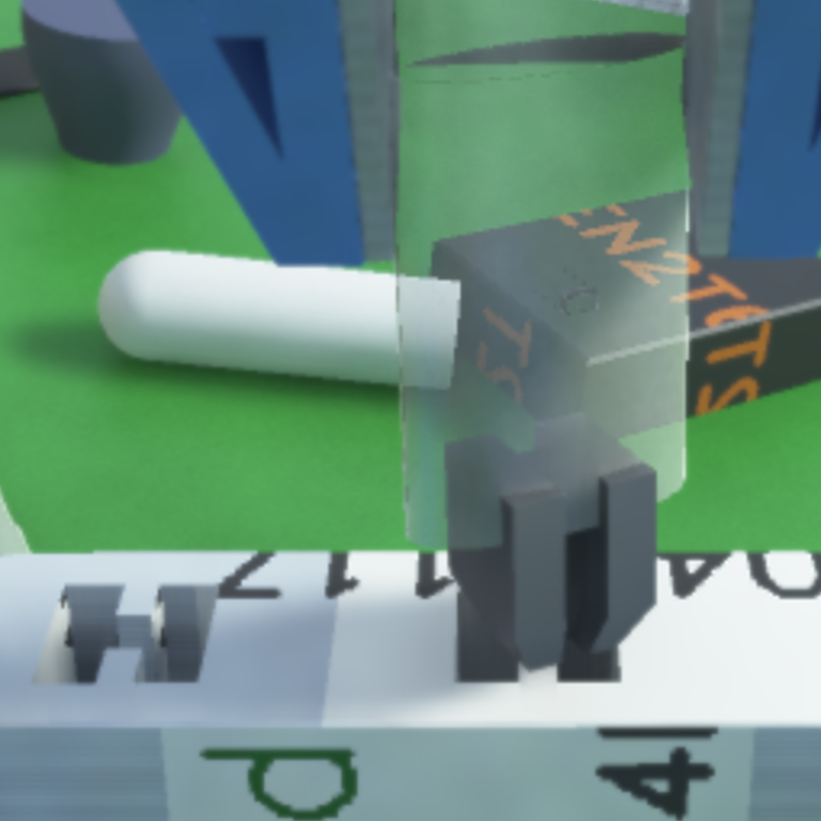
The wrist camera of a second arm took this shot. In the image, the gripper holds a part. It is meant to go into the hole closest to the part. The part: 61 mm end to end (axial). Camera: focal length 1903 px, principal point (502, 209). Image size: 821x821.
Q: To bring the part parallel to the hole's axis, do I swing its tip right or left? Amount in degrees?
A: Left, 1°

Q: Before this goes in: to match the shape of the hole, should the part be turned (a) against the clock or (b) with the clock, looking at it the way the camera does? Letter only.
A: b

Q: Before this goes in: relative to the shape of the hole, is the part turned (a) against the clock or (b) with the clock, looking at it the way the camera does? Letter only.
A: a

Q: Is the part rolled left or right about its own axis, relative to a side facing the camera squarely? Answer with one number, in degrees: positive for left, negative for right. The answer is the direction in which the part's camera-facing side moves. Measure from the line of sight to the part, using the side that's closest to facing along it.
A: -27

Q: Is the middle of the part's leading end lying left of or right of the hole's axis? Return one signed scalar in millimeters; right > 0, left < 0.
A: +1

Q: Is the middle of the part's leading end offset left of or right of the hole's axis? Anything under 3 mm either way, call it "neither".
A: neither

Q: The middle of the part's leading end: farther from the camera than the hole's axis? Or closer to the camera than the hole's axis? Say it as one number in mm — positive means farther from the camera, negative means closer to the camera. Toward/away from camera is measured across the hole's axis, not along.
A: -1

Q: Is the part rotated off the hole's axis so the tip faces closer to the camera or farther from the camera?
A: Closer

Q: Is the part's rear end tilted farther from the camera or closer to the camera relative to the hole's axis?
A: Farther

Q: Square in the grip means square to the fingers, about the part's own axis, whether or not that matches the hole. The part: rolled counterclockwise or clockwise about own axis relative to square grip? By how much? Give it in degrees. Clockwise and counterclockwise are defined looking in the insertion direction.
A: Counterclockwise, 26°
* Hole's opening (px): (537, 631)
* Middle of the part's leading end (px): (551, 635)
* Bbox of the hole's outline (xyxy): [454, 583, 620, 682]
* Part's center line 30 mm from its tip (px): (544, 145)
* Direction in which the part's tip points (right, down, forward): [0.02, 0.95, 0.32]
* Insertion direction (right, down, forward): [0.00, 0.91, 0.41]
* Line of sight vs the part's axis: 59°

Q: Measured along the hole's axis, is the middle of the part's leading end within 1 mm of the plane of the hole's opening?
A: Yes
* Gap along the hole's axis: 0 mm
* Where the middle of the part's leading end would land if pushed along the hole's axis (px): (551, 642)
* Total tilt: 6°
